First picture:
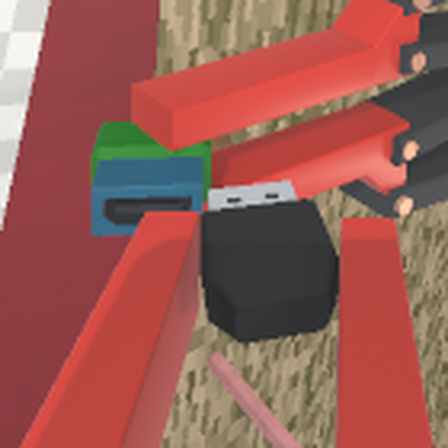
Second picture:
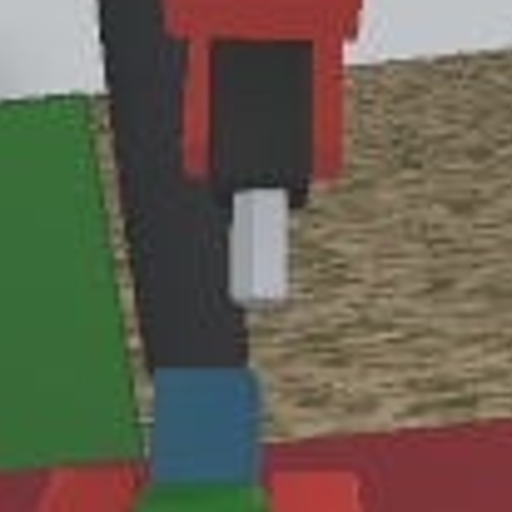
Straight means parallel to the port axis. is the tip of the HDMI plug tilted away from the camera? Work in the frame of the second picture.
yes

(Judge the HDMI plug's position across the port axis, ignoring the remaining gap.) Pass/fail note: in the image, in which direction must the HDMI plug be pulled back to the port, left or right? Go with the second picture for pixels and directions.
Left

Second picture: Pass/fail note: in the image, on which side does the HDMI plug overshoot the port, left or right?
Right

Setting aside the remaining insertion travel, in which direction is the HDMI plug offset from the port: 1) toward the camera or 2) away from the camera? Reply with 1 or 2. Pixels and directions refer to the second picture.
1

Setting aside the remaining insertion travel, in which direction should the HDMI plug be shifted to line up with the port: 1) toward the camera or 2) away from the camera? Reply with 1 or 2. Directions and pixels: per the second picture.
2
